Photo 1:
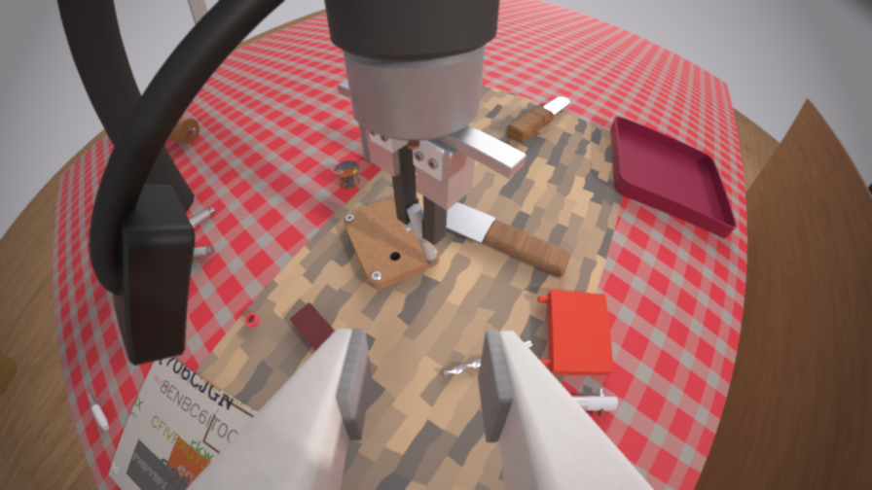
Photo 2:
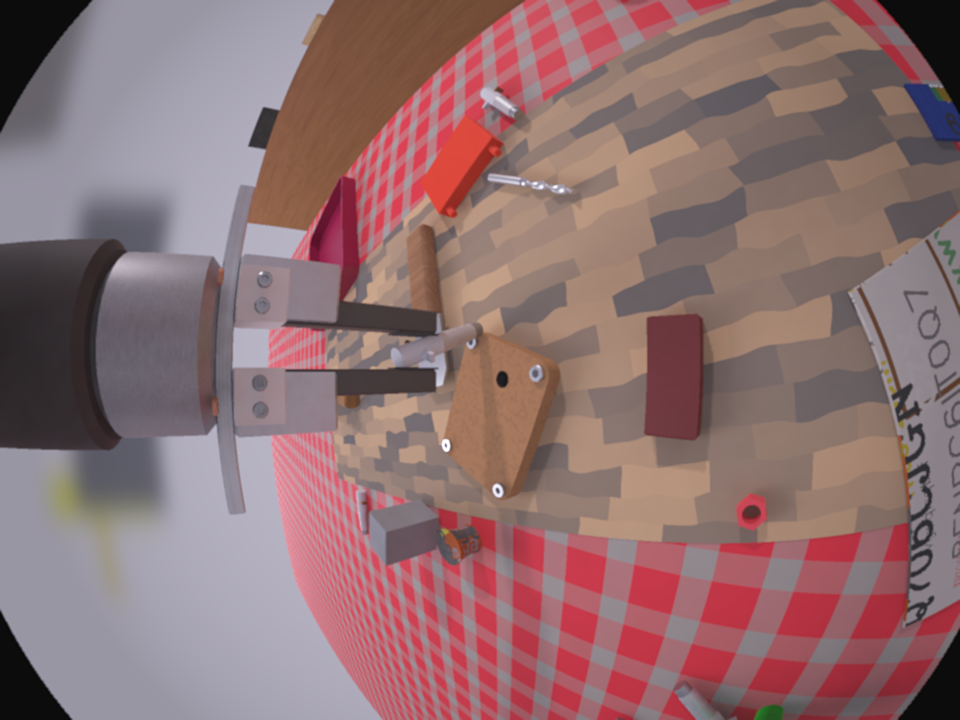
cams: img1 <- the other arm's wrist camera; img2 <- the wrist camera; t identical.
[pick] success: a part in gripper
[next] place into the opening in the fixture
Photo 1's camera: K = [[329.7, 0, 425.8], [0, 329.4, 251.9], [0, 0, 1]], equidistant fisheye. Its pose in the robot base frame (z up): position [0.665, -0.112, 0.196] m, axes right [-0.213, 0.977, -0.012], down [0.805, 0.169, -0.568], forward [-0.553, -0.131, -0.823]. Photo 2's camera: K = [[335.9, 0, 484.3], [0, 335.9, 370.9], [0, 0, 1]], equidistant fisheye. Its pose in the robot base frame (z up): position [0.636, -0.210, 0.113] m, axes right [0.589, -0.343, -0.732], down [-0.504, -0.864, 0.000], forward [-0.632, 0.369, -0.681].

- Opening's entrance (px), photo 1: [395, 256]
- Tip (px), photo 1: [432, 261]
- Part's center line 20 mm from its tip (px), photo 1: [425, 239]
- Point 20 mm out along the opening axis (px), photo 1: [392, 238]
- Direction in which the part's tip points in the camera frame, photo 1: [0.26, 0.72, 0.64]
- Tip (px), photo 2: [478, 328]
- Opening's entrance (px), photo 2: [502, 379]
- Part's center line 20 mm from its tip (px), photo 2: [445, 340]
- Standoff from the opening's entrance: 2.2 mm
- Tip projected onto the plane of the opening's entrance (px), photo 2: [482, 329]
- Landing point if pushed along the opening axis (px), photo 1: [432, 263]

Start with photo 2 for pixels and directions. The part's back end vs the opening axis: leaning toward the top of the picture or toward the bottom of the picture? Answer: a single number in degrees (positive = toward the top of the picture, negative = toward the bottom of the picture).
-20

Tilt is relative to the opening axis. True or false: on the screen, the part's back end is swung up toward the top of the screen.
False

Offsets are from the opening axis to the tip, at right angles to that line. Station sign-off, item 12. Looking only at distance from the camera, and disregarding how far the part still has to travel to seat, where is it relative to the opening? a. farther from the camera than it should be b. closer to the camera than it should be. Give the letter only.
a

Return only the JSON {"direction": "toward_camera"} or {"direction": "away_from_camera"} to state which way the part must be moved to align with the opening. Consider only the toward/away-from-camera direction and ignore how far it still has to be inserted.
{"direction": "toward_camera"}
